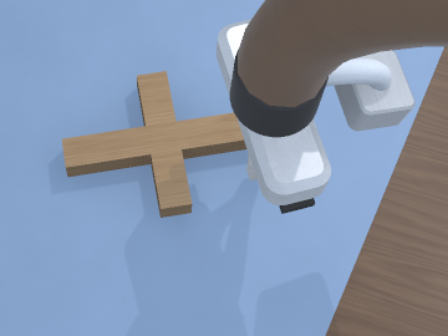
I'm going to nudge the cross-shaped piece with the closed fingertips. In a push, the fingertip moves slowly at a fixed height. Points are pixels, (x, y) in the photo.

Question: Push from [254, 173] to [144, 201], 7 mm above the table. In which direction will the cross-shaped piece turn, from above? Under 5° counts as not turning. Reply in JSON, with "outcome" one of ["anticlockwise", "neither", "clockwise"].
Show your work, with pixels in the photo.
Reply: In the photo, it goes mostly left.
The center of mass is at [163, 142].
The push's line passes below the center of mass.
Pushing left, below the center of mass, turns it clockwise.
Answer: {"outcome": "clockwise"}
